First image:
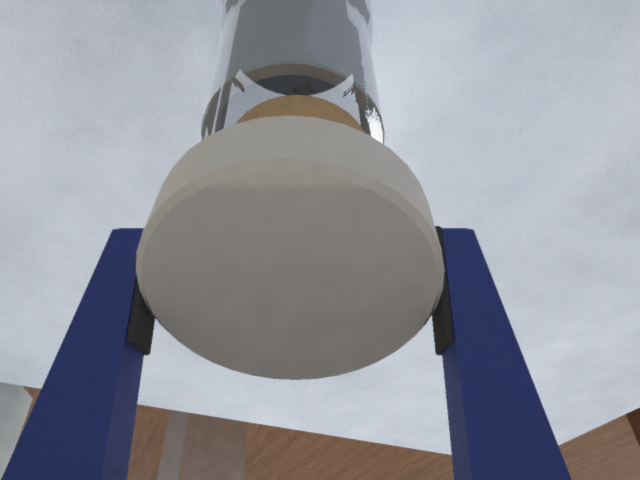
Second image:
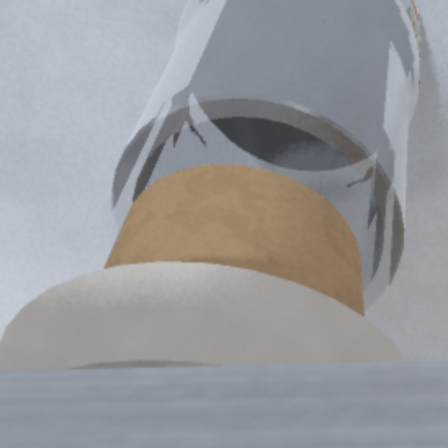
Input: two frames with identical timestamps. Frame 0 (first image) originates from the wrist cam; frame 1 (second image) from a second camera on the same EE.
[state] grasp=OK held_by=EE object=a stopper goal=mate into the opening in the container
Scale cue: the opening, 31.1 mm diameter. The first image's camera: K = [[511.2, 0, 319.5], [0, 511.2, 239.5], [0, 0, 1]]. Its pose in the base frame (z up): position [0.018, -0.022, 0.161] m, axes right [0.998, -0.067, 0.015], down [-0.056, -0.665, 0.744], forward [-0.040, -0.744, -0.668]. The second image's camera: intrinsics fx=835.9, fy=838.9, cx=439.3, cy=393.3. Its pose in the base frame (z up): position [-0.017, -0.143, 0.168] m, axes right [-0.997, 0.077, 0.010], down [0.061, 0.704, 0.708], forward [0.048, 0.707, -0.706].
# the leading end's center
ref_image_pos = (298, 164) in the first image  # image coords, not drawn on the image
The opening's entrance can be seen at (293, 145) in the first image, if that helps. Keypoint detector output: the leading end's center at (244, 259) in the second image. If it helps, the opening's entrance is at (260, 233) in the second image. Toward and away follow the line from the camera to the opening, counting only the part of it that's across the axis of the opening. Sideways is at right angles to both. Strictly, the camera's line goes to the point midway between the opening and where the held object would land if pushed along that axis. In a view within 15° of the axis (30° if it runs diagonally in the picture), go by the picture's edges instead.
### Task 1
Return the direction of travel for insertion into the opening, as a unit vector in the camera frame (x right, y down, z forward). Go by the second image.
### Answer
[-0.01, -0.71, 0.71]
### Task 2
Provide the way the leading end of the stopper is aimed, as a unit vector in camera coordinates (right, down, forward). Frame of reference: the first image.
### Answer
[0.00, -0.65, 0.76]
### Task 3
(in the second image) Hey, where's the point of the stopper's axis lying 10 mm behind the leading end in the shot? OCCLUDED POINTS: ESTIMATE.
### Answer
(234, 321)
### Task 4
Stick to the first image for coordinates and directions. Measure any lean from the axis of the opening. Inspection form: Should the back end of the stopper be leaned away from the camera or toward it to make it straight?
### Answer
The back end should be leaned 8° away from the camera.
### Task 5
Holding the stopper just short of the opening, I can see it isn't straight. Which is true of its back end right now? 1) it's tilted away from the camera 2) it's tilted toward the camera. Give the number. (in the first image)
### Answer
2
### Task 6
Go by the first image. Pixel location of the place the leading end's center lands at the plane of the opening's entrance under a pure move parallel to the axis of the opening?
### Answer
(299, 145)
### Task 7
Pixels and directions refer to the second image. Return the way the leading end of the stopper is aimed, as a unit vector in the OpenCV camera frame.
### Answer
[-0.03, -0.80, 0.60]
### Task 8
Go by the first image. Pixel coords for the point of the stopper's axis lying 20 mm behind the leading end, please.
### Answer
(294, 230)
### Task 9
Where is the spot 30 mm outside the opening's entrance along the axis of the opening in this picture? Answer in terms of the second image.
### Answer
(217, 405)
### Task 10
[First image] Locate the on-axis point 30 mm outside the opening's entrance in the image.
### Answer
(289, 262)
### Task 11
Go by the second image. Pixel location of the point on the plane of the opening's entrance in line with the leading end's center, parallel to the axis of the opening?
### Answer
(251, 232)
